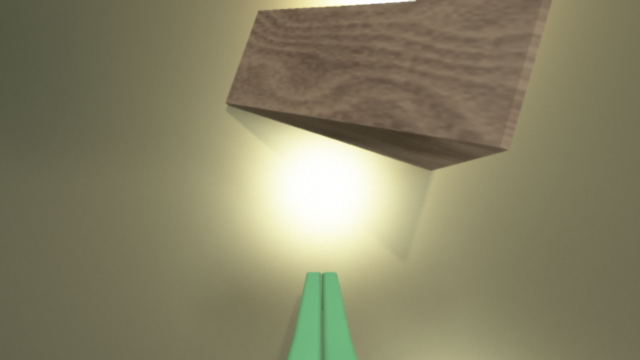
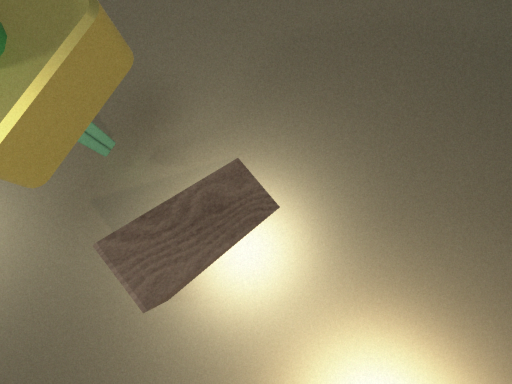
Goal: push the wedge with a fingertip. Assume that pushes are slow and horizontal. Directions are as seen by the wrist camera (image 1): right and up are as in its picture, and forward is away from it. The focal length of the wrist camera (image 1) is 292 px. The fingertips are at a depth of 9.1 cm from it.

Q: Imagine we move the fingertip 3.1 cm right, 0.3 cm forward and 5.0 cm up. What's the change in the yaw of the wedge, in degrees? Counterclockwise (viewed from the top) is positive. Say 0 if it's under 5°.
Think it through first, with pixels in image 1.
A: The push goes from (321, 278) to (416, 121).
In image 1, it goes mostly up.
The center of mass is at (381, 85).
The push's line passes right of the center of mass.
Pushing up, right of the center of mass, turns it counterclockwise.
Answer: 17
